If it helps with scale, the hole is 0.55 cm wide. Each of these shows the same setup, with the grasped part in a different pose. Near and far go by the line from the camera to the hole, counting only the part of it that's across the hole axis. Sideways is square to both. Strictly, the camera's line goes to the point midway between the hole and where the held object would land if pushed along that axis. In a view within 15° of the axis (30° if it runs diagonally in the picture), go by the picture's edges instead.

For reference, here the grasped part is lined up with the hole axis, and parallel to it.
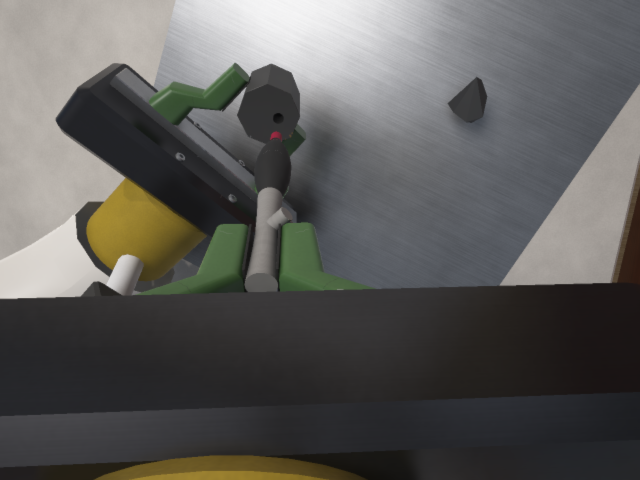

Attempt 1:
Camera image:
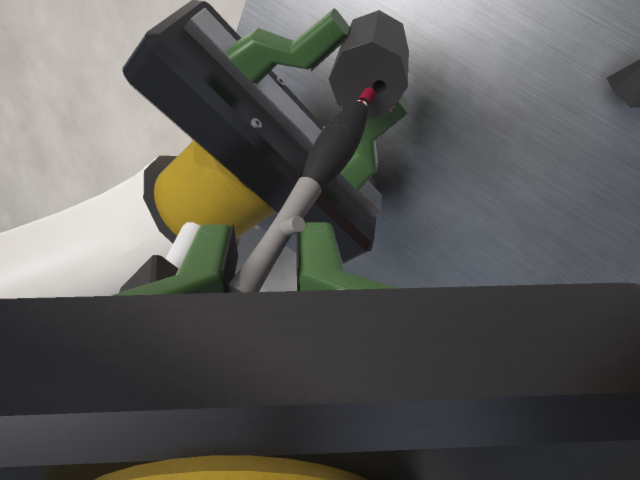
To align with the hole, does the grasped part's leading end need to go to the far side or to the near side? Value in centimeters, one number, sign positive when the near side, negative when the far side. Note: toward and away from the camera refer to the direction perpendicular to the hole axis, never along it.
0.24

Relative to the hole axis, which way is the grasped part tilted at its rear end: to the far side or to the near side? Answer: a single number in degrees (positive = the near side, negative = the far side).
-12
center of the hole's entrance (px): [379, 87]
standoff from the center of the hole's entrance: 0.09 cm

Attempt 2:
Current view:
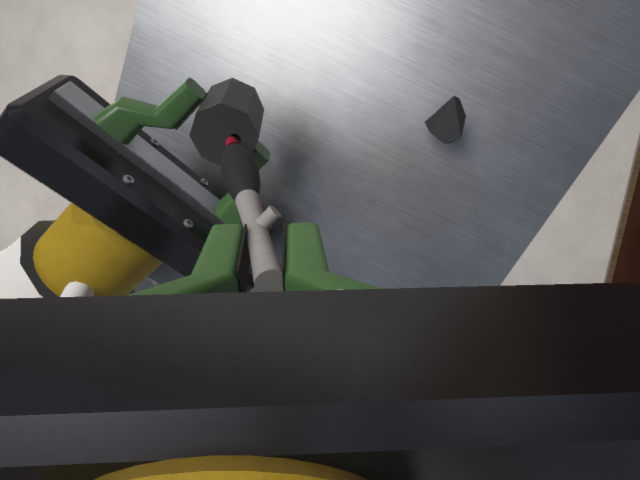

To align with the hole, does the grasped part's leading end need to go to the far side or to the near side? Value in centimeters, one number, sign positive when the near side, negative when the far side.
-0.01

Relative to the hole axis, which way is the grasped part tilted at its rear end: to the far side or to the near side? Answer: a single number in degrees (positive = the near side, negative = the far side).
6
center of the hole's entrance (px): [234, 139]
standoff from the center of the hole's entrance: 0.34 cm

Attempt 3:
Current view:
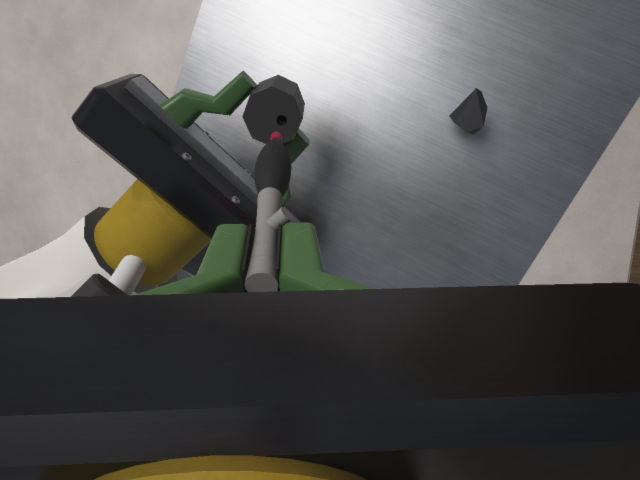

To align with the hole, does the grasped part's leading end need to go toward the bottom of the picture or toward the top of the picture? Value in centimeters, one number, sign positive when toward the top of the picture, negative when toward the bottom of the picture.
-0.01

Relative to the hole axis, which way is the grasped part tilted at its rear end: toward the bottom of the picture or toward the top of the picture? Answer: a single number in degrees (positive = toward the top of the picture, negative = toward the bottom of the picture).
-7
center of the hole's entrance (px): [281, 120]

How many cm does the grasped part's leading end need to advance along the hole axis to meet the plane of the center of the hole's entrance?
Can't tell exactly when looking along the axis: roughly 2.50 to 4.80 cm. A side view would settle it.

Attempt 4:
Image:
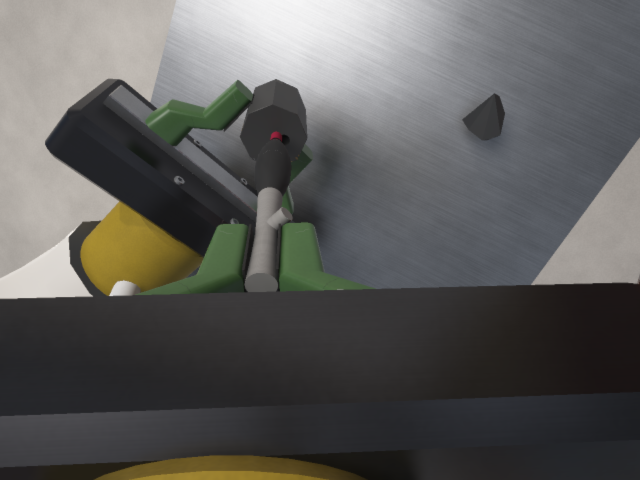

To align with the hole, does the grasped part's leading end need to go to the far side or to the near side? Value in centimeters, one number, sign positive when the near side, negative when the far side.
-0.30

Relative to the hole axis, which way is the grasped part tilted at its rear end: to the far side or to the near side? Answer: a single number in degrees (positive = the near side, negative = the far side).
0
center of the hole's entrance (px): [284, 140]
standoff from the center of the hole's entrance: 0.40 cm

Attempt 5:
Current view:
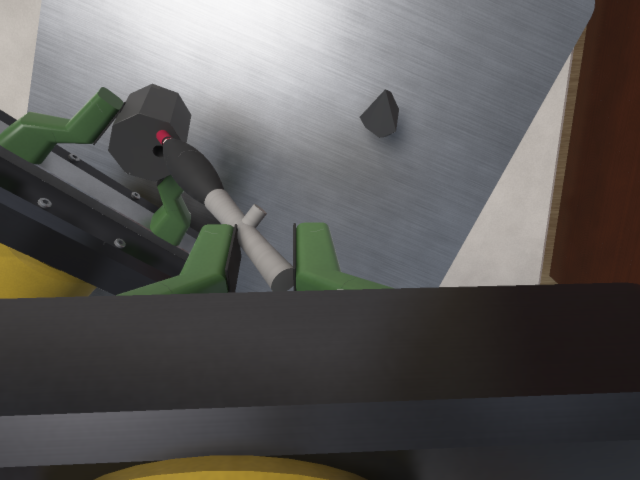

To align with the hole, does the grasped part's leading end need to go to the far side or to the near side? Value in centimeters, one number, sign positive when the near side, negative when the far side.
-0.78
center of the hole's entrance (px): [159, 151]
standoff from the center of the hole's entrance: 0.11 cm

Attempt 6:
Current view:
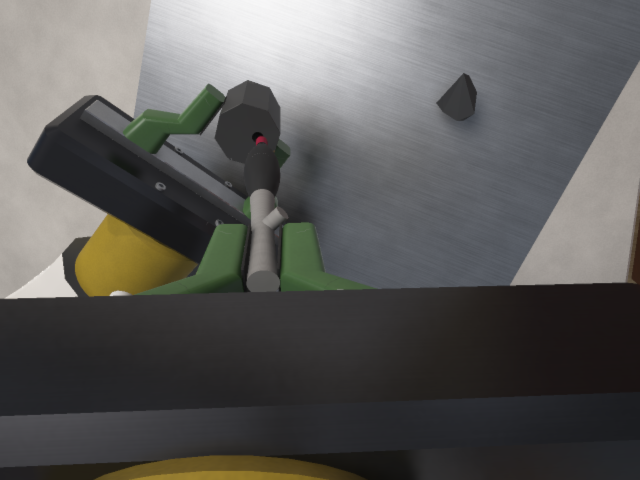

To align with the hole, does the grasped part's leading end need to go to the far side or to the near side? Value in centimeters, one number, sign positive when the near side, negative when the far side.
-0.21

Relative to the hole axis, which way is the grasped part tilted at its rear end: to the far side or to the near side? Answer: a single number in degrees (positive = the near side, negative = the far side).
1
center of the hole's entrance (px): [257, 137]
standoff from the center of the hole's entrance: 0.92 cm

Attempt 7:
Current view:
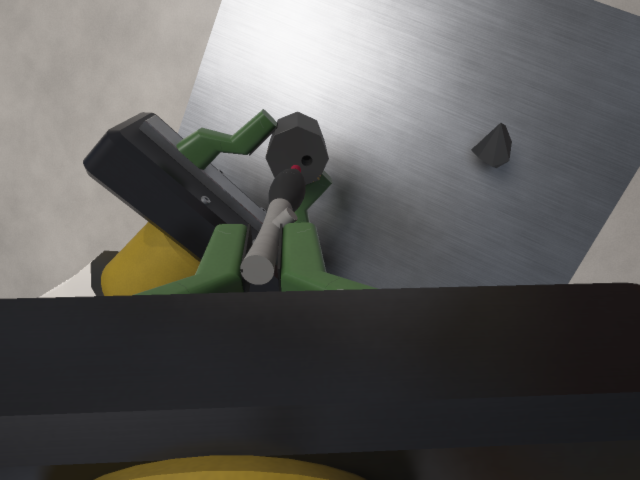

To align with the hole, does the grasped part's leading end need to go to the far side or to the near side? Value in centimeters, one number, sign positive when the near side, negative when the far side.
0.16

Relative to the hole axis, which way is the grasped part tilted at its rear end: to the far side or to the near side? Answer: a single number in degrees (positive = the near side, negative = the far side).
3
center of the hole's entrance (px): [306, 160]
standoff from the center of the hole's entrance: 0.94 cm
